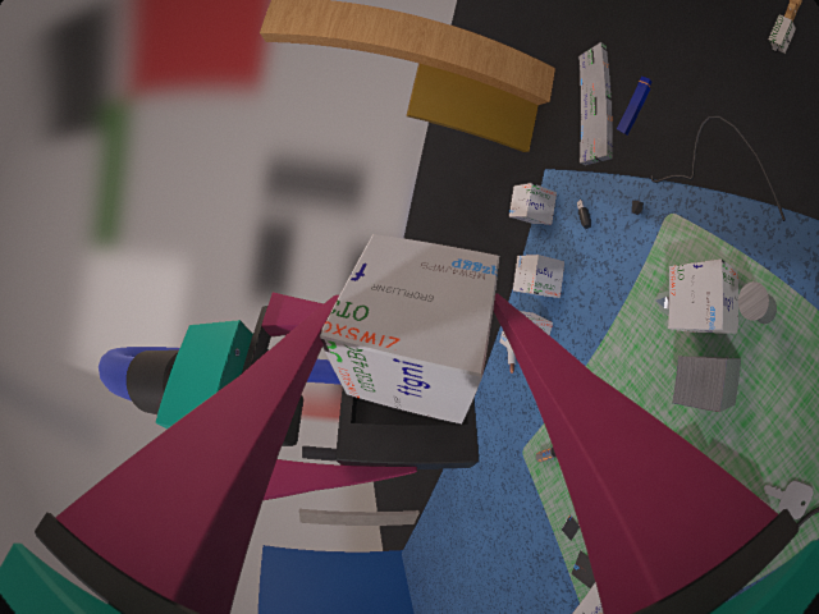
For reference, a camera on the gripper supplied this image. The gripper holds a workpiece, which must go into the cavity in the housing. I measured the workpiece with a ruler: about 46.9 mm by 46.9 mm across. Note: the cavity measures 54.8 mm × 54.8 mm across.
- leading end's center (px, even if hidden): (418, 359)
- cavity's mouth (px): (409, 372)
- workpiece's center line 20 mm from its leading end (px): (418, 334)
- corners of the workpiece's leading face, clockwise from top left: (384, 307), (479, 327), (460, 422), (349, 393)
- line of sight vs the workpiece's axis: 28 deg
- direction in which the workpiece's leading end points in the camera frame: [0.02, 0.63, 0.78]
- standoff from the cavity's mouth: 2.47 cm
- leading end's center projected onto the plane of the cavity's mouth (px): (415, 382)

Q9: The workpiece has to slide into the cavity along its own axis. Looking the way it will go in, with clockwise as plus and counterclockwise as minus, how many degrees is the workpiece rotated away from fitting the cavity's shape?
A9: +15°

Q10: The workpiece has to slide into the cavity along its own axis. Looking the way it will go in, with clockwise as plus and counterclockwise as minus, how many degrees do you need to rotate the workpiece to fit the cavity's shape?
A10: -15°

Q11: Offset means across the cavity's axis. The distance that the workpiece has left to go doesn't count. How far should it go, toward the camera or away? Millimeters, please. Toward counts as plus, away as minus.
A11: -5.3 mm

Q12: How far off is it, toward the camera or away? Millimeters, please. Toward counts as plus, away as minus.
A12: +5.3 mm

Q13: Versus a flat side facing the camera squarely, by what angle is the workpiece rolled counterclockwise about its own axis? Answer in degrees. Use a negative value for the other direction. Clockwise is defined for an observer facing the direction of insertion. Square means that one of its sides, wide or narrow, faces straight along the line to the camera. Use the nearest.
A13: -15

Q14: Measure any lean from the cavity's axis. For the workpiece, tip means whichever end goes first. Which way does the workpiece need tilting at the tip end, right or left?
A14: Left

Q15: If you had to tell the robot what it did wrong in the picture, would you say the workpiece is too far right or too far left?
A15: I'd say it's too far right.

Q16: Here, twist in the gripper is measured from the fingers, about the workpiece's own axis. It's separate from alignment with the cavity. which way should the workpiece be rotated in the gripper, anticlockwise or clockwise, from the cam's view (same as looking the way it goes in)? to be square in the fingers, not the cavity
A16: anticlockwise
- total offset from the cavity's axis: 0.62 cm
